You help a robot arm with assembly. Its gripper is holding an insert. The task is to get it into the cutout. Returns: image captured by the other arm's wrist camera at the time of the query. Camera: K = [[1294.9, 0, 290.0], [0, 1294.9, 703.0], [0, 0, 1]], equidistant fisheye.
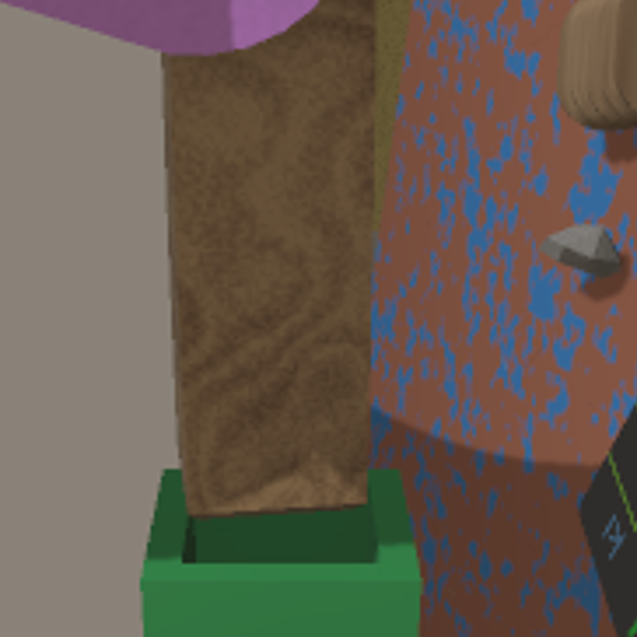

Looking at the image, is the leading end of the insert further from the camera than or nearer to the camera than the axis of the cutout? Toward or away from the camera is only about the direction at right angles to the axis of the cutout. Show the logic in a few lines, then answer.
Tip at (267, 481), cutout at (281, 519)
Gap along the axis ≈ 4.4 mm
Pushed straight in, it lands at (267, 528)
Its miss has a component of 8.9 px nearer to the camera
Scale that way ≈ 5.06 px/mm
Offset = 8.9 / 5.06 = 1.8 mm
Final answer: Nearer

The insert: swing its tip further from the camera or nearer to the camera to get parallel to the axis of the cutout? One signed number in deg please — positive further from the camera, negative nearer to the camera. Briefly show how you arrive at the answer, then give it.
If it were straight, the insert would be seen about 66° from end-on
It's seen about 65° from end-on
Its tail end leans 66 - 65 = 1° nearer to the camera, so its tip points further from the camera
Final answer: -1
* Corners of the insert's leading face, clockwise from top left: (189, 456), (328, 448), (352, 509), (199, 519)
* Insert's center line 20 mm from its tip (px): (264, 250)
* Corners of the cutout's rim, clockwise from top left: (193, 481), (369, 482), (380, 563), (181, 562)
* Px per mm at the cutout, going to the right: 11.6
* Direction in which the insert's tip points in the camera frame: [0.00, 0.82, 0.58]
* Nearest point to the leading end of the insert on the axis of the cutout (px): (281, 473)
